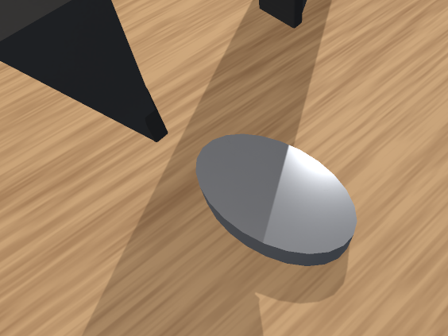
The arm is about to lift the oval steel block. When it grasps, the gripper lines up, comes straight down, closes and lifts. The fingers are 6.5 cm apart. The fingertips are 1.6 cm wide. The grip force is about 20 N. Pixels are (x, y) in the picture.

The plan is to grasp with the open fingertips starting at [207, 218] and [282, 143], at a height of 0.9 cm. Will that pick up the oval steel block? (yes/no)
yes
